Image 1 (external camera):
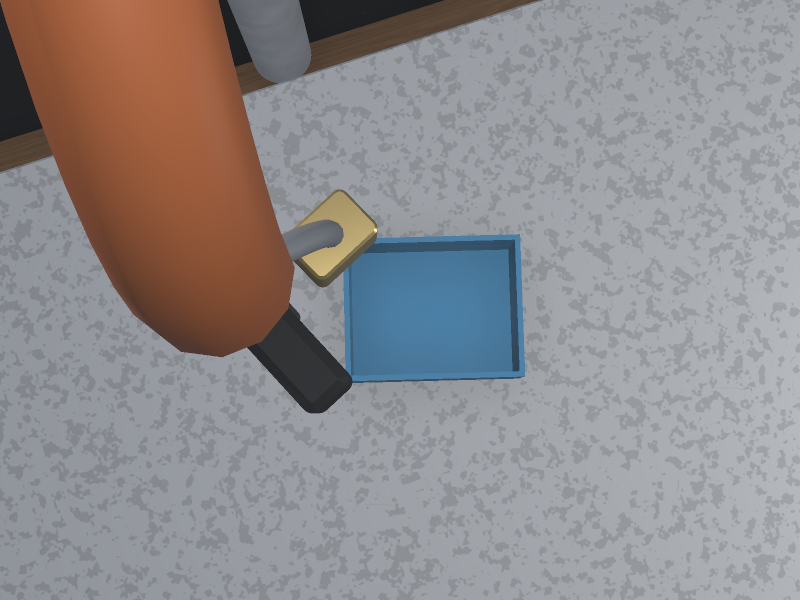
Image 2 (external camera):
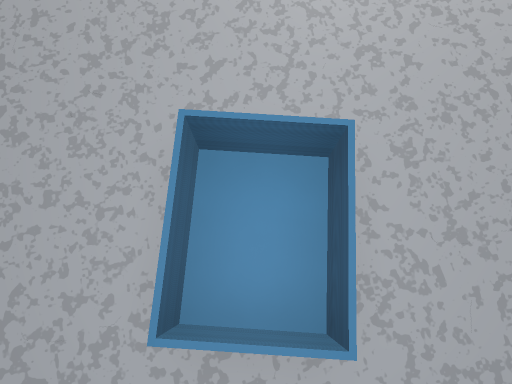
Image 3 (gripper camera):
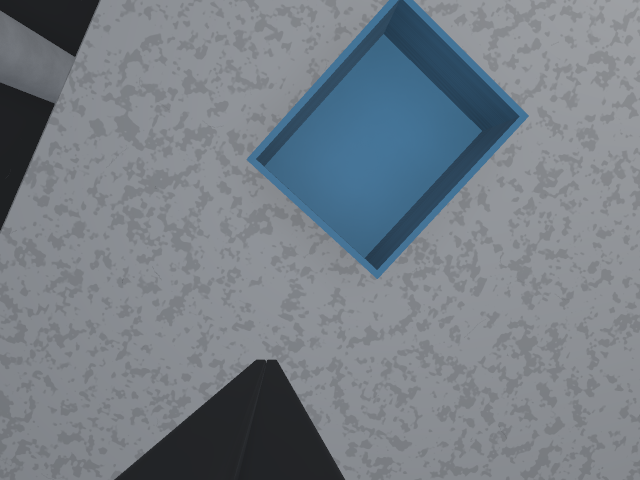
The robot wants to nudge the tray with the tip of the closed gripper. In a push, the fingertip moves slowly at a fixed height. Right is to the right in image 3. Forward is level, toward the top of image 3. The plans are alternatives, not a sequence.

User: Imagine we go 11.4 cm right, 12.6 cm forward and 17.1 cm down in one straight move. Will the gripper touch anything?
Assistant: Yes

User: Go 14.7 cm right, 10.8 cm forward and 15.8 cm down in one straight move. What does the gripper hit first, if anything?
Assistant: The tray

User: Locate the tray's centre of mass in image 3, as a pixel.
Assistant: [378, 145]

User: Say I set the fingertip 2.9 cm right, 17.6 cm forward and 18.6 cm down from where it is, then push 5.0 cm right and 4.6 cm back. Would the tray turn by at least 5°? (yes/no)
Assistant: yes

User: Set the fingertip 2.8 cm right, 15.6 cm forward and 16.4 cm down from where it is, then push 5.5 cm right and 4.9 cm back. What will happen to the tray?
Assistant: It slides, and turns clockwise by about 35° (seen from above).
